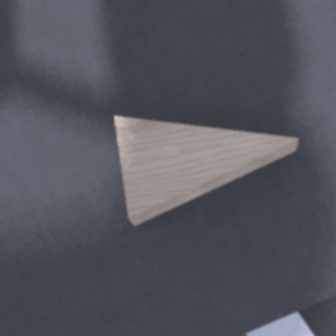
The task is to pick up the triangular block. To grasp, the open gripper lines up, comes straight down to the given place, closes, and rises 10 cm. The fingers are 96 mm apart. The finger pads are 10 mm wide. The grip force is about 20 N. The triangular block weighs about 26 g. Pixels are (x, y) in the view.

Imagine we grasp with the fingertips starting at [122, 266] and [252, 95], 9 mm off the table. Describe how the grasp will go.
It's held firmly, and lifts cleanly.
